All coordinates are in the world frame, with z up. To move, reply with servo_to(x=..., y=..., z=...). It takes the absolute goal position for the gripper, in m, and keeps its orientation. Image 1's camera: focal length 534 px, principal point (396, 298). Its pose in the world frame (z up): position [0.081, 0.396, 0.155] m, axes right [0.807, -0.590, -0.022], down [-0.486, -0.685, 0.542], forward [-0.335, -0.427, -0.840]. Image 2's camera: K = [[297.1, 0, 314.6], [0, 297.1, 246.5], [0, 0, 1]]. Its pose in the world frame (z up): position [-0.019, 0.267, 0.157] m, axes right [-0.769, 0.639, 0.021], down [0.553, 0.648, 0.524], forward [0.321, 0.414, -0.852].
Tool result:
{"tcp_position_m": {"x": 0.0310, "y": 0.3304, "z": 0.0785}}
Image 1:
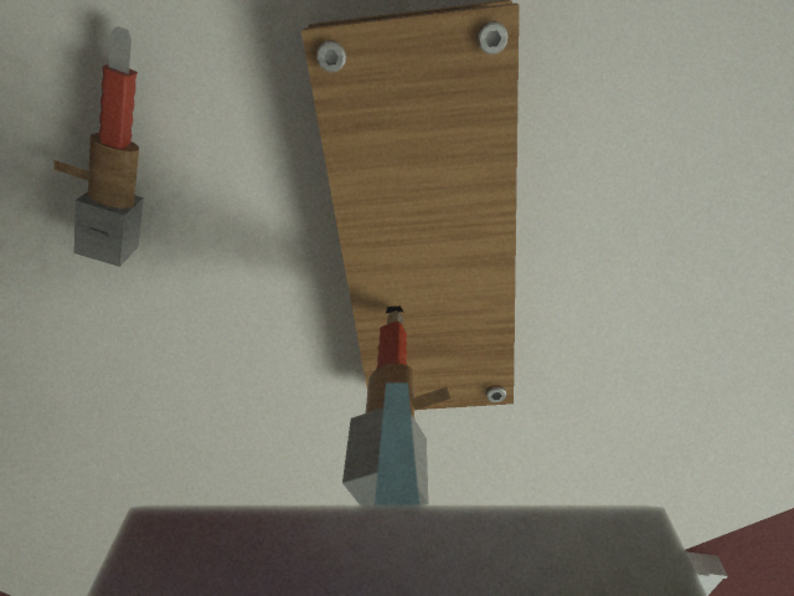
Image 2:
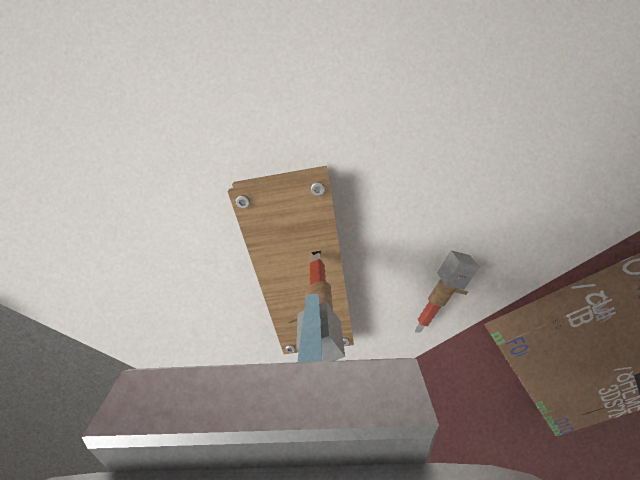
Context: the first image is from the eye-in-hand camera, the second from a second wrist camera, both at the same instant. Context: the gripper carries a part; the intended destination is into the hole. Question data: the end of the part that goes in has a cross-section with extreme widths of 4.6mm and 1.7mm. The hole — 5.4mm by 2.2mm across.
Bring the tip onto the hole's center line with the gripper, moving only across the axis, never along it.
servo_to(x=0.0310, y=0.3304, z=0.0785)
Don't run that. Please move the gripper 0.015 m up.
servo_to(x=0.0310, y=0.3304, z=0.0935)
